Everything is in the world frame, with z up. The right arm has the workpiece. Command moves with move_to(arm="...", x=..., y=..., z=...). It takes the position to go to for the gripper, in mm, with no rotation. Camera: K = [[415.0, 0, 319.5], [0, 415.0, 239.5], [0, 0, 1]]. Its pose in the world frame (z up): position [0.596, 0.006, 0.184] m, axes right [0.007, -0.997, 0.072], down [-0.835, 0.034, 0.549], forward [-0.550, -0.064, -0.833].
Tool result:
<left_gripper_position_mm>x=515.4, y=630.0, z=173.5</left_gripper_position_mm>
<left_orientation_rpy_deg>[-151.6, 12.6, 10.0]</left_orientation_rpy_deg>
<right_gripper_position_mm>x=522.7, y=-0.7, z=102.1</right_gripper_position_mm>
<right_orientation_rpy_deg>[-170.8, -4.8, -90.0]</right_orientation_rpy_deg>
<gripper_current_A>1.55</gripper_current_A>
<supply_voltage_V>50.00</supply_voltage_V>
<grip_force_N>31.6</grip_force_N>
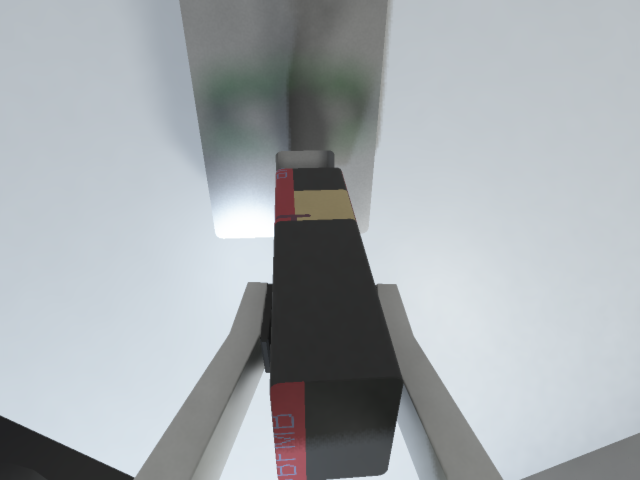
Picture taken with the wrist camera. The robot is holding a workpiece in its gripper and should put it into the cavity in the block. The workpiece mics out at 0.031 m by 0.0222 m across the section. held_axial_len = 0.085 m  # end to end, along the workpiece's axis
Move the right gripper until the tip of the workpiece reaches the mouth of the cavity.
move_to(arm="right", x=519.0, y=-0.4, z=78.3)
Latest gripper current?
1.55 A
